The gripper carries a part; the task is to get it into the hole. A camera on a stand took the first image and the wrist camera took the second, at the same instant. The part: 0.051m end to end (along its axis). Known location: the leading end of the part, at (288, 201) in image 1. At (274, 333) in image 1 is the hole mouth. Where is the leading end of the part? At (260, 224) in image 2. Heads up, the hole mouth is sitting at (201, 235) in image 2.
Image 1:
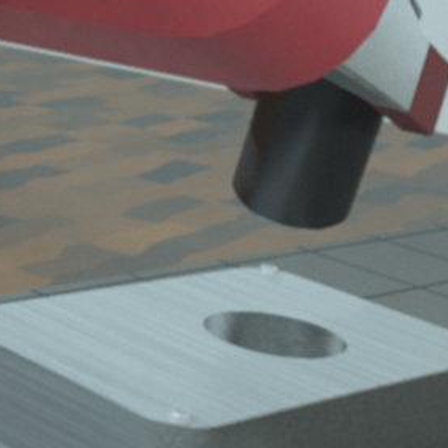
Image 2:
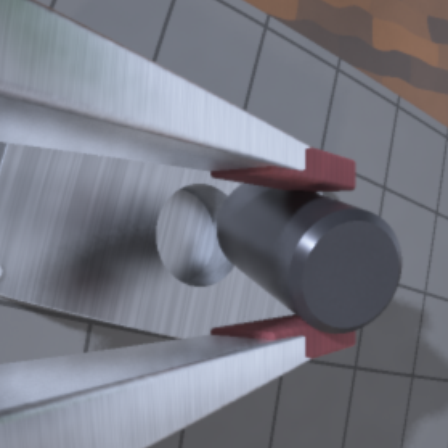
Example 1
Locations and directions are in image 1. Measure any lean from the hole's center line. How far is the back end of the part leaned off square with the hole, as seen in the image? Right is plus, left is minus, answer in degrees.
7°
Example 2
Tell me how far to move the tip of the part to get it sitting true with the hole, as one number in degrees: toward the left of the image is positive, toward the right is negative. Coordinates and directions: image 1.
-7°
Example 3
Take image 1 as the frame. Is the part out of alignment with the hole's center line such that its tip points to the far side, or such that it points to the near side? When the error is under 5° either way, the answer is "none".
Far side
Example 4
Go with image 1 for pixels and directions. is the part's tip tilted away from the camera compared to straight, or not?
yes
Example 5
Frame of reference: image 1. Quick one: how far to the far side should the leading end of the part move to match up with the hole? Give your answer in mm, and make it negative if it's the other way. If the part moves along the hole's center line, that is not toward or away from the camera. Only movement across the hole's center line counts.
-1.0
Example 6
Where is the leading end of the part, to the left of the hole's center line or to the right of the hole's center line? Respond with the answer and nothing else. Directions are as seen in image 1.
Left
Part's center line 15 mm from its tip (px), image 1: (308, 143)
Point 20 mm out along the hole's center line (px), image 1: (290, 247)
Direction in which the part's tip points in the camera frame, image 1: [-0.12, 0.78, 0.61]
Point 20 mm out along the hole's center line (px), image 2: (238, 233)
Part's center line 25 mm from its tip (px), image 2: (298, 245)
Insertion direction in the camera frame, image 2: [-0.75, 0.00, 0.67]
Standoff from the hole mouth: 29.7 mm
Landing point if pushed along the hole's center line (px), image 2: (201, 227)
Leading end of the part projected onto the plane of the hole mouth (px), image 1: (265, 331)
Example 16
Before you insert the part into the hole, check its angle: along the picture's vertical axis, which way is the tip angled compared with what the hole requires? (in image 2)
Up
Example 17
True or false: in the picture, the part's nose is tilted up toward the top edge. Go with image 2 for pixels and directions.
True
